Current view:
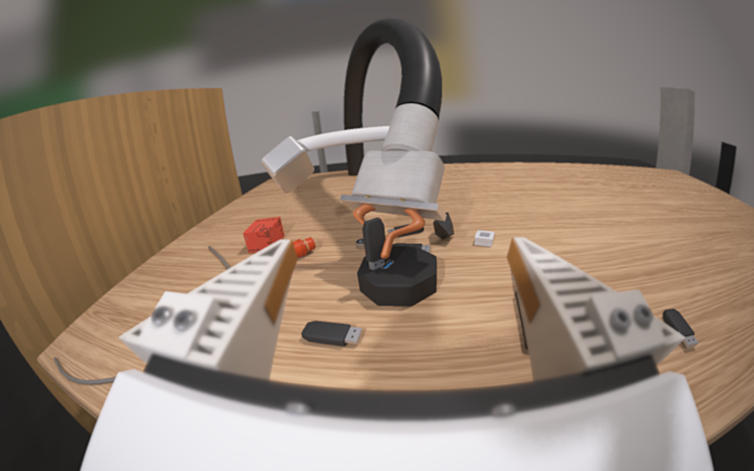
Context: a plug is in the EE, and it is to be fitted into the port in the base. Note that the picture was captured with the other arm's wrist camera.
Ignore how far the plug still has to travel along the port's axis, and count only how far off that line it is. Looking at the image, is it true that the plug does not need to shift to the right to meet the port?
No

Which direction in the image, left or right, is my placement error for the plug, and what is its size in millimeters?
Left, 8.9 mm

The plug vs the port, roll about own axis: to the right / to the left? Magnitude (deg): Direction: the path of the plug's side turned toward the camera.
Hard to tell from this view: probably between 37° left and 8° left. A closer look or another angle would help.

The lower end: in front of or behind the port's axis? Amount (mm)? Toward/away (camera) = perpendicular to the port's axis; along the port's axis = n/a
In front, 2.6 mm
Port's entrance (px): (387, 264)
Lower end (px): (377, 266)
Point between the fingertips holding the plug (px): (375, 256)
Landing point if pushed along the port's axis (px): (377, 266)
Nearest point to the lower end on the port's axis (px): (387, 264)
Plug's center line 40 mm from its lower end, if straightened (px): (372, 224)
